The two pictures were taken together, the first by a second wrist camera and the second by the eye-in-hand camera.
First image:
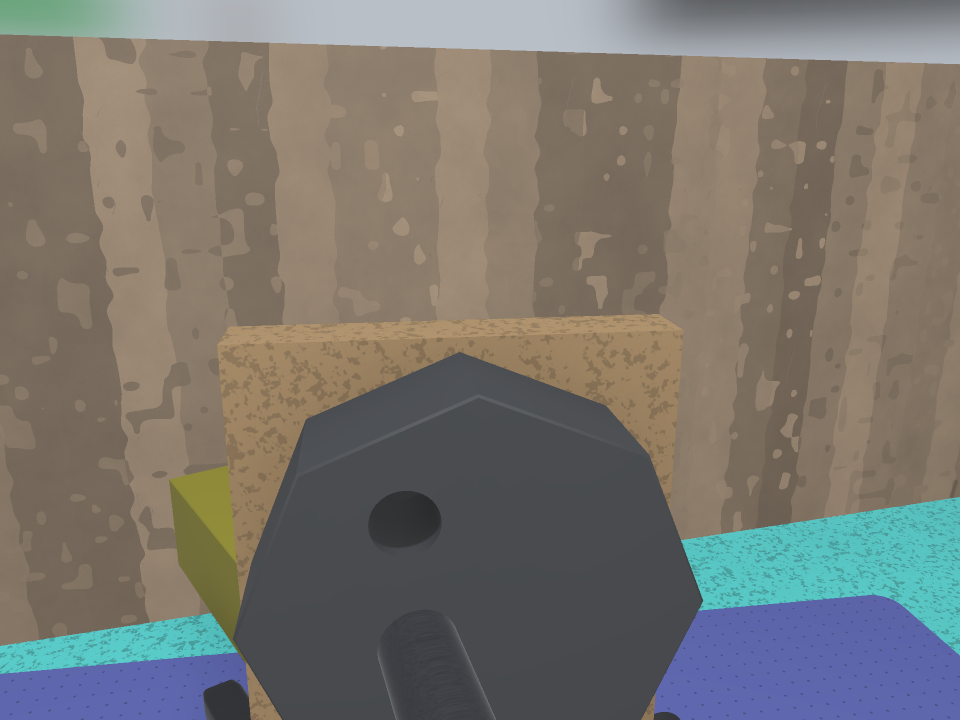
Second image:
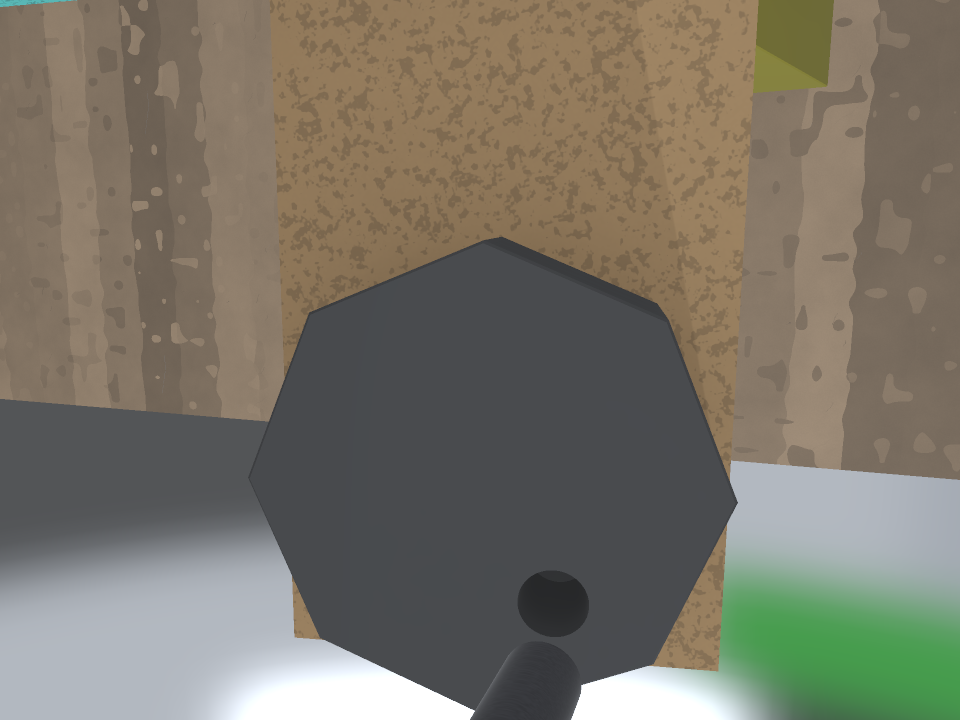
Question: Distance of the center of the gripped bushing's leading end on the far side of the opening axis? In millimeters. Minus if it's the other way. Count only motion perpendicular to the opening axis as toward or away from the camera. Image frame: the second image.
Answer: -3
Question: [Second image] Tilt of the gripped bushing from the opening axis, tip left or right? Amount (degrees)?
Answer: Right, 10 degrees
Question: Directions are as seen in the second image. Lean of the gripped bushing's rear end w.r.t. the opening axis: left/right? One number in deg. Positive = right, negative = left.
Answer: -10
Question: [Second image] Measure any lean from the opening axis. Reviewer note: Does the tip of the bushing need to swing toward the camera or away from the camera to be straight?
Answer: The tip needs to swing 3° toward the camera.
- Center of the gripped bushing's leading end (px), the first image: (417, 644)
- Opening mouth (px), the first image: (405, 524)
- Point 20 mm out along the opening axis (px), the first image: (412, 589)
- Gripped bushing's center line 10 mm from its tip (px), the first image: (436, 696)
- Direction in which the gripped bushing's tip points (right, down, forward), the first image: [-0.30, -0.33, 0.89]
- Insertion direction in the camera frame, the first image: [-0.14, -0.28, 0.95]
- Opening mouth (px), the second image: (553, 603)
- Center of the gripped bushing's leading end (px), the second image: (541, 680)
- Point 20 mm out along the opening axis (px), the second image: (545, 666)
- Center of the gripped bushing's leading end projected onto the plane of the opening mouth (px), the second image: (552, 587)
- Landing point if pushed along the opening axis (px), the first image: (405, 540)
